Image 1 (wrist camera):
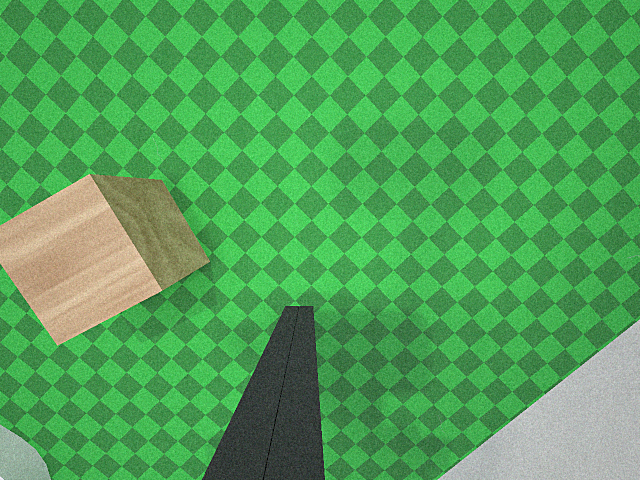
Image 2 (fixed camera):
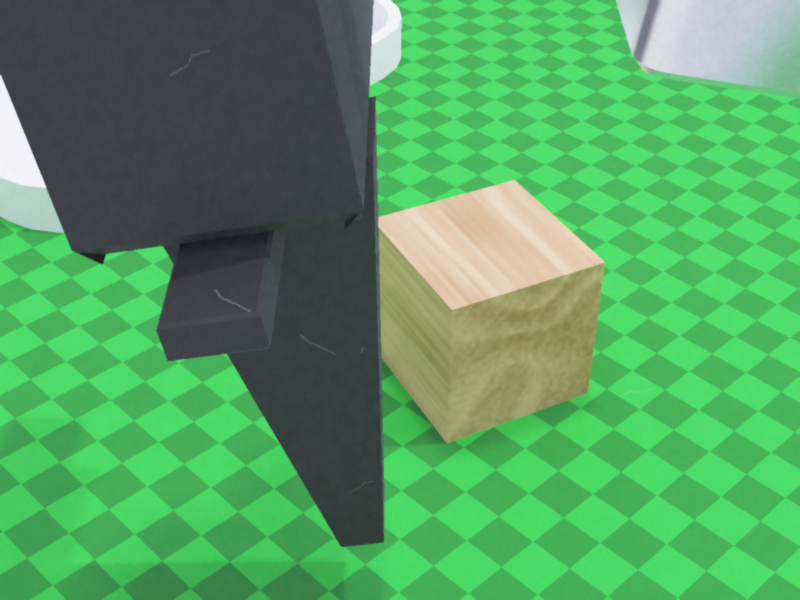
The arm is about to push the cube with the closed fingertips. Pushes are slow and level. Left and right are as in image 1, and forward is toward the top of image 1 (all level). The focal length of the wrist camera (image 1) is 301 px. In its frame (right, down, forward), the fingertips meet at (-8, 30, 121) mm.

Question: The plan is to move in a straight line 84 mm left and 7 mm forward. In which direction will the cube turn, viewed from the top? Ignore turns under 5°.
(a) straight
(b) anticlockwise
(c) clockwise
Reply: c

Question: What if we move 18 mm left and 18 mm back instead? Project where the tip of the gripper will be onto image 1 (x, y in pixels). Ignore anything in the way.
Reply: (255, 355)
